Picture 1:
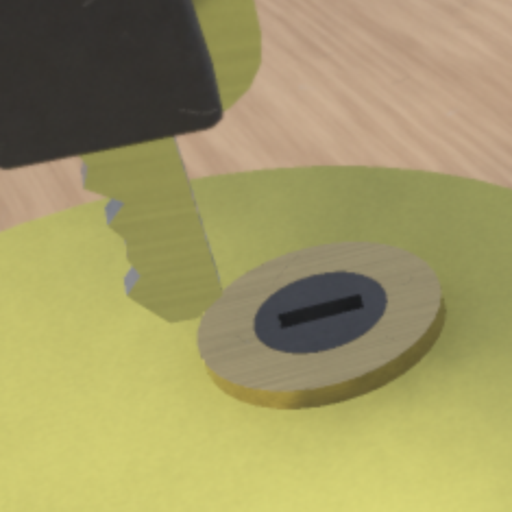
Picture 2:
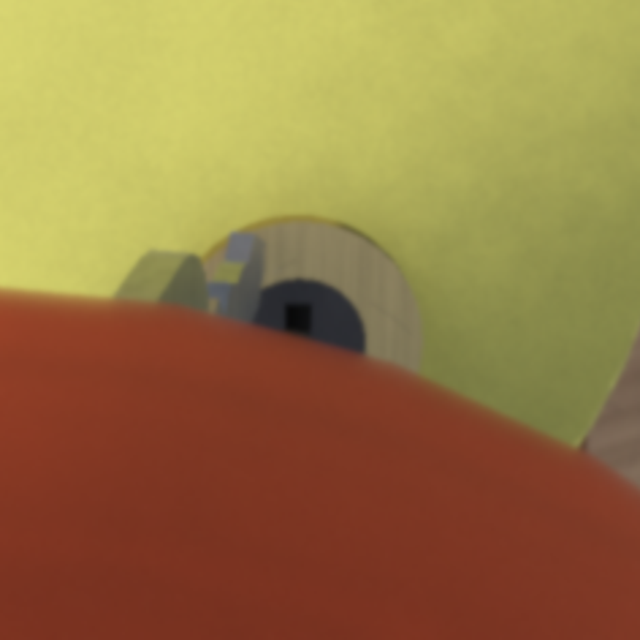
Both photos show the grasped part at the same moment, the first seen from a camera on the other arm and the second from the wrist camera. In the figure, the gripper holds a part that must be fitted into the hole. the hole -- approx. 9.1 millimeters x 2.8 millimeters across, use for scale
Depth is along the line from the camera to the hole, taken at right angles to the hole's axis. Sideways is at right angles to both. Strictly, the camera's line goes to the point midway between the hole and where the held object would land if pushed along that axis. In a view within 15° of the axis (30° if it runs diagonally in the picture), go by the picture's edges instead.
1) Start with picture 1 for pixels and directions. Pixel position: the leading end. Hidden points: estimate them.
(182, 312)
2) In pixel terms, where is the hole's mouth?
(320, 311)
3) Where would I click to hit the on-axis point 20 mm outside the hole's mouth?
(269, 159)
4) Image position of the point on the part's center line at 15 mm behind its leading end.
(148, 217)
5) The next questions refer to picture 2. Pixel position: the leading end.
(253, 253)
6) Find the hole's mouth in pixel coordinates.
(297, 346)
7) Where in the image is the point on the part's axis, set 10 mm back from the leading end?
(232, 292)
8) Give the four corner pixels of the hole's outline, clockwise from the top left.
(284, 304), (311, 303), (309, 388), (282, 389)
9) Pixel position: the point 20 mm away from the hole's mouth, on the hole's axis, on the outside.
(325, 421)
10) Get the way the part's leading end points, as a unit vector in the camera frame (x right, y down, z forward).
[0.19, -0.20, 0.96]
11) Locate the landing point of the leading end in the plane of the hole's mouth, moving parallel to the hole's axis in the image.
(244, 229)
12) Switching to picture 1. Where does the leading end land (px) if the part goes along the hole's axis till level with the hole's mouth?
(208, 372)
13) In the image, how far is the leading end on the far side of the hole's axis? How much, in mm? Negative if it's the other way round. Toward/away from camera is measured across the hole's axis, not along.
-4.3
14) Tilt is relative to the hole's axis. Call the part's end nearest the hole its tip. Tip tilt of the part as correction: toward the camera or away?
As correction, the tip should be tilted 18° toward the camera.
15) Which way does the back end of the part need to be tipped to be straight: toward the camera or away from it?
The back end needs to be tipped away from the camera.
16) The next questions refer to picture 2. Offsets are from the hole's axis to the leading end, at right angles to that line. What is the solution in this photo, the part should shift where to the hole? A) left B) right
B
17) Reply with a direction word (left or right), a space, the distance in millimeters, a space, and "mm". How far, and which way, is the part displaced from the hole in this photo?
left 0.8 mm
